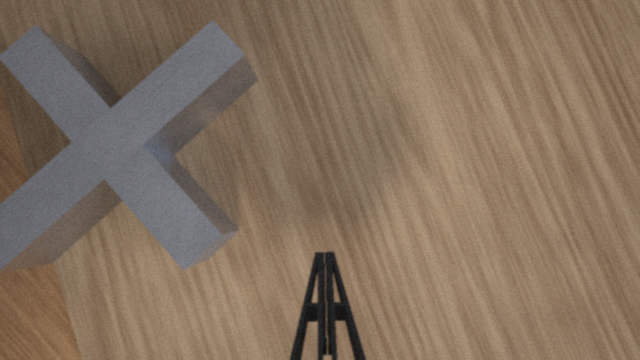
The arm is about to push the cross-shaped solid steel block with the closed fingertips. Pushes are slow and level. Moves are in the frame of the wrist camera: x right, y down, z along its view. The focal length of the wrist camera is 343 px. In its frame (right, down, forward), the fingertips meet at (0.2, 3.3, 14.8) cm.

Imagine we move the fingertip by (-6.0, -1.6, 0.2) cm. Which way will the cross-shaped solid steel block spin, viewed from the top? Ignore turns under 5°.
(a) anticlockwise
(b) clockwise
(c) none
b
